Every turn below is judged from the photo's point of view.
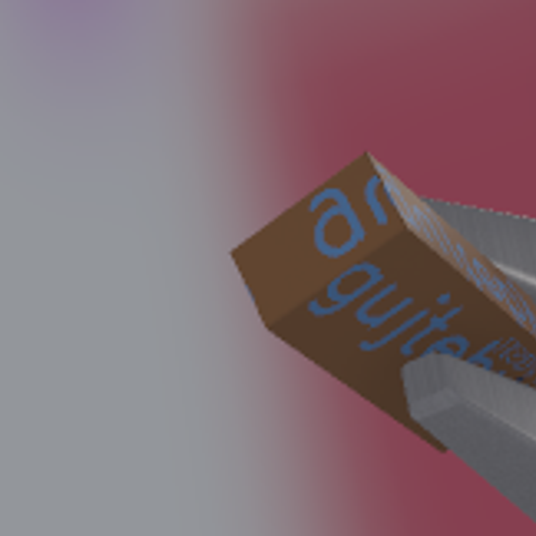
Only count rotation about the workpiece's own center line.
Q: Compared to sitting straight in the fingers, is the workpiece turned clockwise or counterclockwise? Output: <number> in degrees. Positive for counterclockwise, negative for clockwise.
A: 16

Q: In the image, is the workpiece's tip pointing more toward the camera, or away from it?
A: Toward
